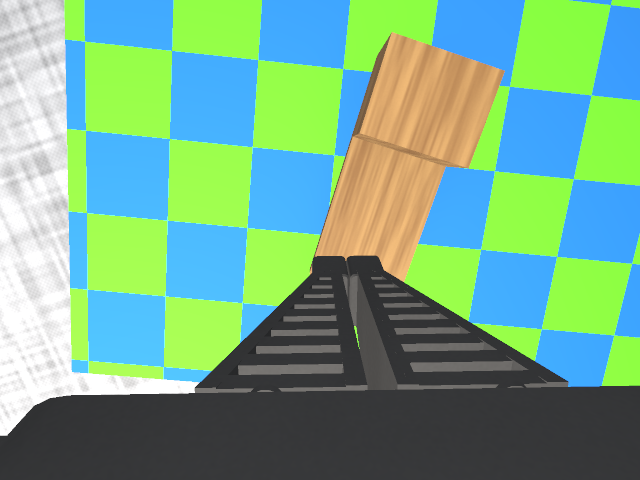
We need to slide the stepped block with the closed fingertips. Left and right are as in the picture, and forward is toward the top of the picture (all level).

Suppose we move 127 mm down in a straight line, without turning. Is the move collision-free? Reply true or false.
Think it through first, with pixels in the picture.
Path of the gripper's tip: [345, 279] to [330, 221]
Height above the table: 134 mm to 6 mm
After 123 mm, a finger hits the stepped block at [345, 235].
Answer: false
